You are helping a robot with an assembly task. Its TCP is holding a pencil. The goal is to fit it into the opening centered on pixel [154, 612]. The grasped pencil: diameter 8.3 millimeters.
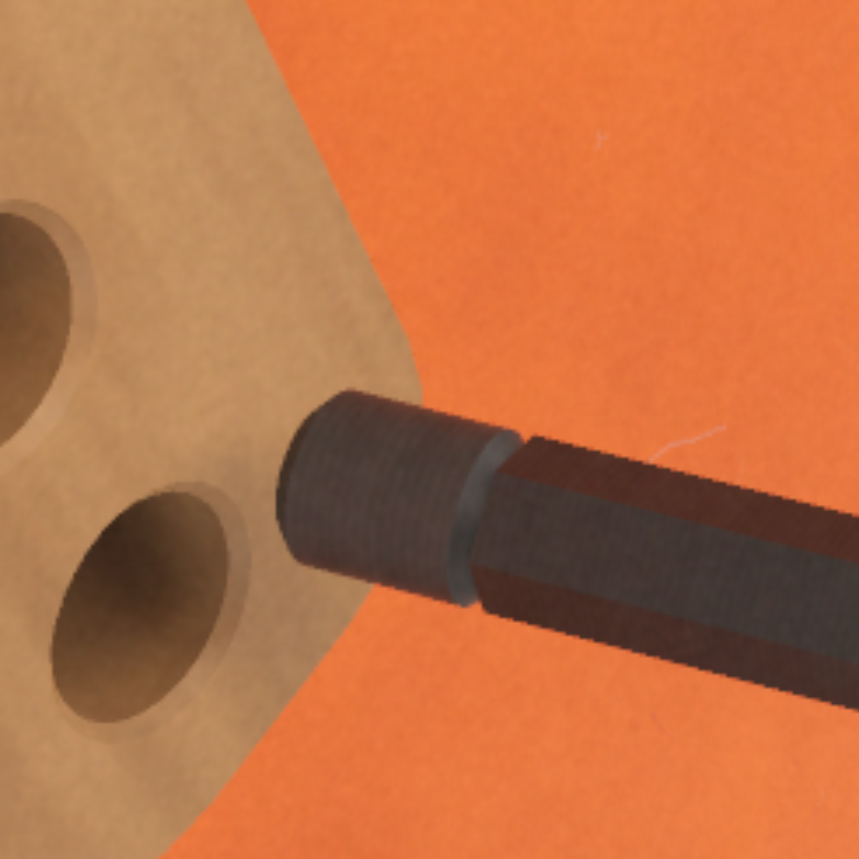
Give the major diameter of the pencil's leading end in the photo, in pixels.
137 px
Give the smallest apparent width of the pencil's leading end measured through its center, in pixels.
57 px
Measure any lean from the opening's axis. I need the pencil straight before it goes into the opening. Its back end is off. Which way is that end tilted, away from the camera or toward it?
Away from the camera.
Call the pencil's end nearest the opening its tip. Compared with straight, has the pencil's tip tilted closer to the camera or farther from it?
Closer to the camera.
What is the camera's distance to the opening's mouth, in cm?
15.1 cm
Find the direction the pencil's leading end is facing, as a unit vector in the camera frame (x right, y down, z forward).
[-0.96, -0.22, 0.18]
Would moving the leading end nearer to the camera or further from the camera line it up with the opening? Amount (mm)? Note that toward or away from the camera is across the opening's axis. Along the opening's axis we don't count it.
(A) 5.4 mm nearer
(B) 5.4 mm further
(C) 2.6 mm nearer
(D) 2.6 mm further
B
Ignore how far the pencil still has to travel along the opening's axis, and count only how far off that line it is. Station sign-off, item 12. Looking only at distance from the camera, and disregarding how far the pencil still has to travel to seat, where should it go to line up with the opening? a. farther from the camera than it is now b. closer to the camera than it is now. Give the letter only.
a
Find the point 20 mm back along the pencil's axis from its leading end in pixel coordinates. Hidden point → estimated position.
(718, 577)
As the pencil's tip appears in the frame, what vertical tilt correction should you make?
Tip tilted up
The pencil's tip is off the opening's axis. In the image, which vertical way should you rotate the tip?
Up
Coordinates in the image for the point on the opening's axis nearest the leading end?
(297, 670)
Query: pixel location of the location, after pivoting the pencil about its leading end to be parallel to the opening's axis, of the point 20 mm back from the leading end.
(669, 606)
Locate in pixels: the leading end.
(310, 472)
